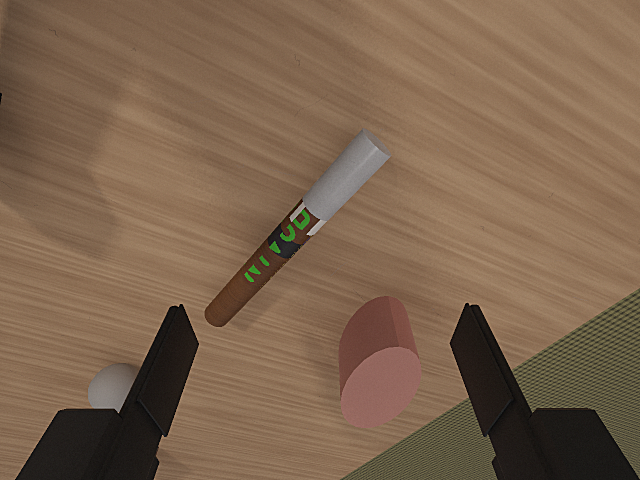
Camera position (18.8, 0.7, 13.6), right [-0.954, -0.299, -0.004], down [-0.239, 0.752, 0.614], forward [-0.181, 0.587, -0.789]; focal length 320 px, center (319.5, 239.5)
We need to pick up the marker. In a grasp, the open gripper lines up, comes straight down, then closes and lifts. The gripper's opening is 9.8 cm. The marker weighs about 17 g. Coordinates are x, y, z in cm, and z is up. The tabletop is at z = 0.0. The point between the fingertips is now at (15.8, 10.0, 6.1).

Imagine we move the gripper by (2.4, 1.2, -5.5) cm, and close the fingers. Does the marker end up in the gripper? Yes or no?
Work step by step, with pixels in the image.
Open fingertips: (176, 242) and (366, 240)
Their height above the table: 0.6 cm
Way in: clear.
The fingers overlap it by 1.0 cm from their tips.
Width at the pads: 3.1 cm
Once gripped, the pads press on it head-on.
Weight: about 17 g
Center of mass: (280, 246), 0.3 cm horizontally from the middle of where it's gripped
The pads can hold that.
Answer: Yes

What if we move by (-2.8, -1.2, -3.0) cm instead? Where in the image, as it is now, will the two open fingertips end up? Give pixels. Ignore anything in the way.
(281, 265) and (505, 264)

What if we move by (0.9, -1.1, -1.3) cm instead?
(181, 275) and (440, 274)

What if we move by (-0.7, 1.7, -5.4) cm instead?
(235, 264) and (417, 263)
